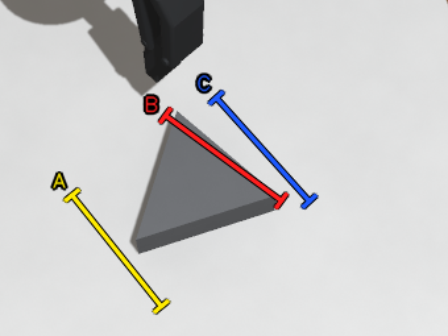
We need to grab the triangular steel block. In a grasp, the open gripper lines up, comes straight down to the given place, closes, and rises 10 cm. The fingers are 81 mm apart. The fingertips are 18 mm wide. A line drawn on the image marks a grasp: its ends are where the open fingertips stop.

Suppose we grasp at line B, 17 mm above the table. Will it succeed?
Yes.
